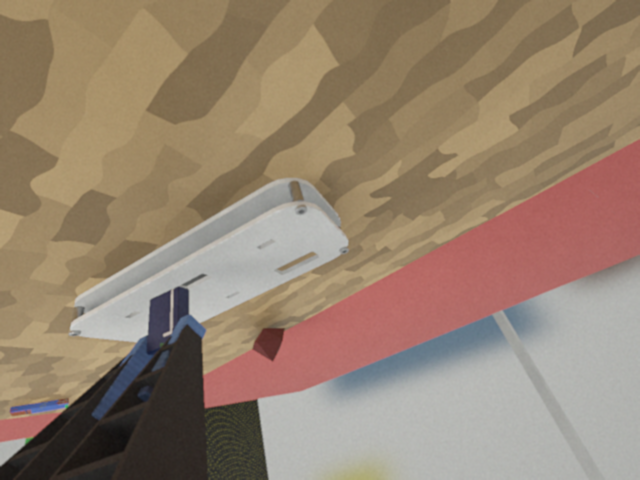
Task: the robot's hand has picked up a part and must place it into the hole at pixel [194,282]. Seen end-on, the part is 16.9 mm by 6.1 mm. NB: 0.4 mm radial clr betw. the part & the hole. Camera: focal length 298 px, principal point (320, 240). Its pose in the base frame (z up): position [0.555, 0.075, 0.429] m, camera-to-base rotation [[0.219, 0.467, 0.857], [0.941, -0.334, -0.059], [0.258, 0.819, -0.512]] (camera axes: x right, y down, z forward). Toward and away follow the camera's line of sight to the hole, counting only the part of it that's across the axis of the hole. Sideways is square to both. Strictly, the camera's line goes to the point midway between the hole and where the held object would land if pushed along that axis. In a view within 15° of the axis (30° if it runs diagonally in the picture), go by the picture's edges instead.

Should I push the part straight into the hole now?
No. Swing the part's rear end 2° nearer to the camera, pivoting on its leading end. Shift the part 10.4 mm to the right and 11.5 mm further from the camera. Then push it straight in.
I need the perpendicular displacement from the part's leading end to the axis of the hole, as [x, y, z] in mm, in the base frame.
[15.4, 2.4, 0.0]
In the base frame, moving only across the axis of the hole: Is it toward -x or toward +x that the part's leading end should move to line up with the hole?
+x
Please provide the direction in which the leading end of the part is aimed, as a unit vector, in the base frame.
[-0.02, 0.04, -1.00]
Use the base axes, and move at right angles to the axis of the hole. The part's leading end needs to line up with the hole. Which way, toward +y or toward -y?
+y
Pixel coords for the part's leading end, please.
(169, 293)
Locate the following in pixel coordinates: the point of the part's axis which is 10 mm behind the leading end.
(168, 315)
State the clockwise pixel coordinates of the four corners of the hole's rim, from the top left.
(175, 287), (202, 273), (213, 277), (186, 290)
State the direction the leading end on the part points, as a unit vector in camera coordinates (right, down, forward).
[-0.22, -0.84, 0.50]
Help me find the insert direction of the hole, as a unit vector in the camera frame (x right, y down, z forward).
[-0.26, -0.82, 0.51]
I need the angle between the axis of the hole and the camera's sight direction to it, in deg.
63
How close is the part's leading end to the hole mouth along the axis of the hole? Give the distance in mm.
10.3 mm
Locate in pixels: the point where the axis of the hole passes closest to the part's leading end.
(195, 301)
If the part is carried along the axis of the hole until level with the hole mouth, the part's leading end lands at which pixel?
(169, 272)
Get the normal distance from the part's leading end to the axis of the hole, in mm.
15.6
